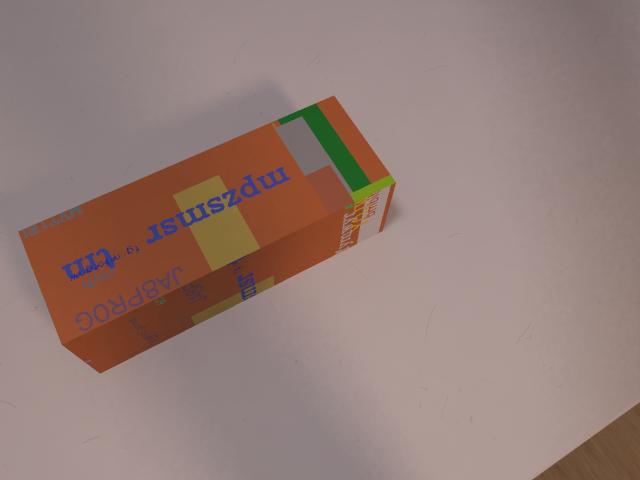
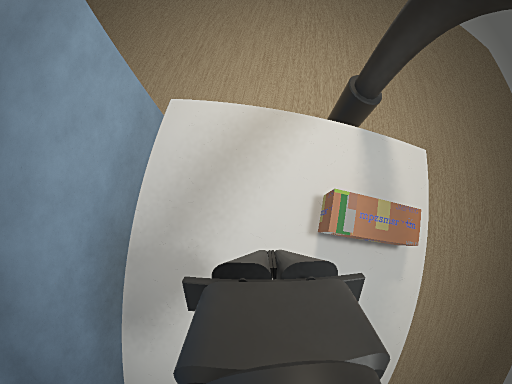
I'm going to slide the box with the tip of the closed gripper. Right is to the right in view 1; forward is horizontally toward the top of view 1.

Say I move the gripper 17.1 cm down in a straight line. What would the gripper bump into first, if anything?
Nothing
